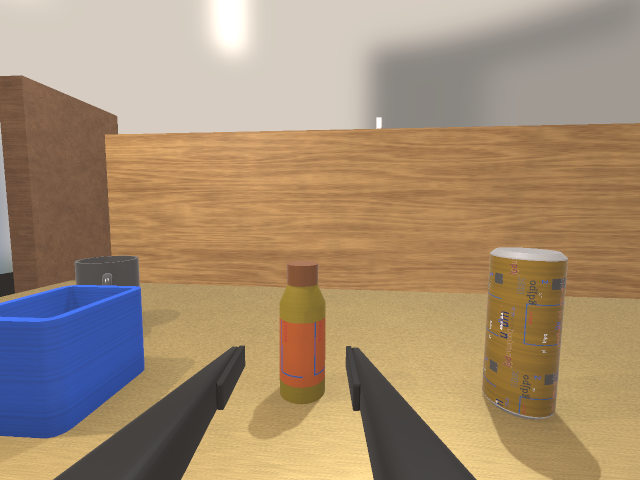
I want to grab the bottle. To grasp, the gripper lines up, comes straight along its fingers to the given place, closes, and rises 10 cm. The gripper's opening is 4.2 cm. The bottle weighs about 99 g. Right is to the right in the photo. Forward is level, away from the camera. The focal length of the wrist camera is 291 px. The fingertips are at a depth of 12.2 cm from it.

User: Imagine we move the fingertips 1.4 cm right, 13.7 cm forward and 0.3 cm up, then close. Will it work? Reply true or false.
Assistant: false

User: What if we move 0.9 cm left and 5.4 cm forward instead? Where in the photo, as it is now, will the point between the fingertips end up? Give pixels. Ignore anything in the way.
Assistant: (288, 312)

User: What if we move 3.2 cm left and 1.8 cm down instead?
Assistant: (220, 395)

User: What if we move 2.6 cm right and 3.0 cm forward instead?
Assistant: (350, 328)

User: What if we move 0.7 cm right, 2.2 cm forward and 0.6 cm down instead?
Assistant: (312, 345)

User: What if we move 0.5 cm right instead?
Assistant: (307, 355)

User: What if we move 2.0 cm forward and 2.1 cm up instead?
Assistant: (299, 293)

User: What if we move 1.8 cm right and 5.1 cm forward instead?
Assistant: (332, 314)
